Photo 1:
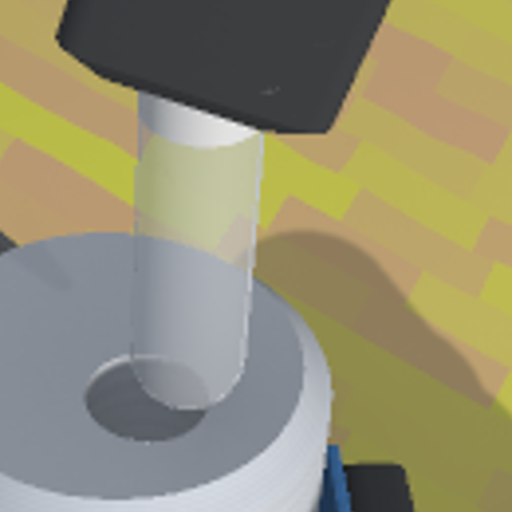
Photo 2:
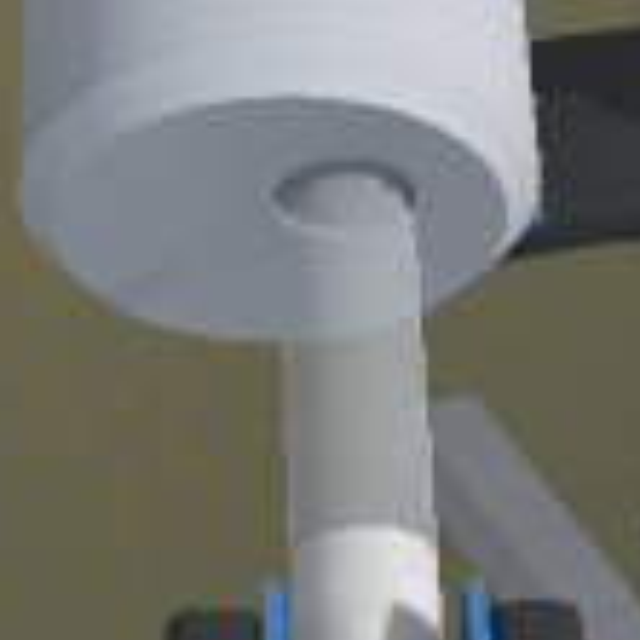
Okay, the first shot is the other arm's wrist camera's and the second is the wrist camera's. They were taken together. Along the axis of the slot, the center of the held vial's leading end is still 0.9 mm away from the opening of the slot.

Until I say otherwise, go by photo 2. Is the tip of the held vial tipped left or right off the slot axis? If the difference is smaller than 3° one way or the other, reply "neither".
neither

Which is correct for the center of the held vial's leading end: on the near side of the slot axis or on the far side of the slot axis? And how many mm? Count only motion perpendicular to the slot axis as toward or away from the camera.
3 mm to the near side

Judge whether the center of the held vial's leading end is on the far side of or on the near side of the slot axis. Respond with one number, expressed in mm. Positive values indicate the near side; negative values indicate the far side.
+3

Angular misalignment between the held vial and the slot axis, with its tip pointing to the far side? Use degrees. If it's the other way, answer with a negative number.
0.0
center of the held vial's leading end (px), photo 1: (185,392)
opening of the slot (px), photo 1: (146,396)
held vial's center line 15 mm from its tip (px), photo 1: (194,238)
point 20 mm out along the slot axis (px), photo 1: (155,188)
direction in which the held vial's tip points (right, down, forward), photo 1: [0.00, 0.81, 0.58]
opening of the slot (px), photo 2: (344,198)
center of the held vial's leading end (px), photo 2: (344,185)
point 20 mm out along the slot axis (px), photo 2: (358,474)
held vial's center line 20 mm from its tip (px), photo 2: (358,465)
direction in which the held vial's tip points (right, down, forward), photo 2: [-0.02, -0.83, 0.56]
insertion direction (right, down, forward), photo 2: [-0.02, -0.83, 0.56]
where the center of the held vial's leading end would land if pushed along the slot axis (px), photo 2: (344,173)
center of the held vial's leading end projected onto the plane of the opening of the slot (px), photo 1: (184,400)
